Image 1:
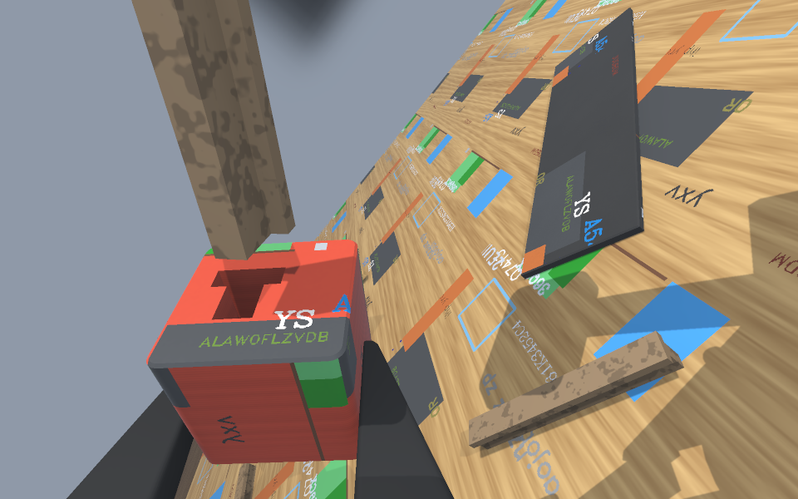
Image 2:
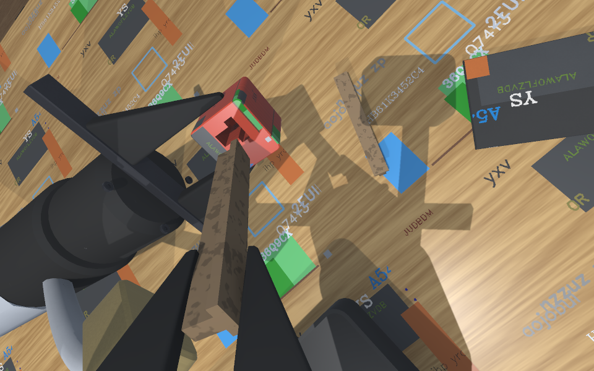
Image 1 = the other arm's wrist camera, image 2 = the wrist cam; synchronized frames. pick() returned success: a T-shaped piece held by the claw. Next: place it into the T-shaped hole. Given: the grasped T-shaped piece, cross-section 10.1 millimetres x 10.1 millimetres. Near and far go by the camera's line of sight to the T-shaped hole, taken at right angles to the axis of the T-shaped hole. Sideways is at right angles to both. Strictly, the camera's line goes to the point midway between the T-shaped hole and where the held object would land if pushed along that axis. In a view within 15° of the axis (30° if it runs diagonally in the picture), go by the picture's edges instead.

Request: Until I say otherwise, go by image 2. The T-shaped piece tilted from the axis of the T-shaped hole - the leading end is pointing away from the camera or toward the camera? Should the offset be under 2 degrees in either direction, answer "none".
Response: away
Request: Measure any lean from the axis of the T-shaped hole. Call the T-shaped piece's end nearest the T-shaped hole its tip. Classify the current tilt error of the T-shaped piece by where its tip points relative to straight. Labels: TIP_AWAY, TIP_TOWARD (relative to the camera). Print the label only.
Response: TIP_AWAY
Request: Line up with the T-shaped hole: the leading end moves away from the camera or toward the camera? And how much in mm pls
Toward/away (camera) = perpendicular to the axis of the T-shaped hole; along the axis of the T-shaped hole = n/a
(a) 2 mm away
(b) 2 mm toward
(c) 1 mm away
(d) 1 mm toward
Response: b
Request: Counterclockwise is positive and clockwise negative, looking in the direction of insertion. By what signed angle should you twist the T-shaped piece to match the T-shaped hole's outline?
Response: +11°
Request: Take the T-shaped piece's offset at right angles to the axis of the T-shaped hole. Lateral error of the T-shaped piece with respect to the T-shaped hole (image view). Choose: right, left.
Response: Right
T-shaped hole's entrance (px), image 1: (242, 292)
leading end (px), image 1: (249, 240)
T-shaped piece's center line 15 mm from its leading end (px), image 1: (220, 137)
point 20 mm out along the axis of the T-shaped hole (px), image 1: (200, 179)
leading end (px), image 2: (232, 154)
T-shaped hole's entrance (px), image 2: (230, 134)
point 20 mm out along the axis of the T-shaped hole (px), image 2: (222, 160)
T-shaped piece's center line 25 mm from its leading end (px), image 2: (227, 188)
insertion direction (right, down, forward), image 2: [0.00, -0.60, 0.80]
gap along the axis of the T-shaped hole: 10 mm
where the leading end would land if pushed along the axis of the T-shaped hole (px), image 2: (235, 141)
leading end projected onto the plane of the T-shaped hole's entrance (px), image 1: (266, 293)
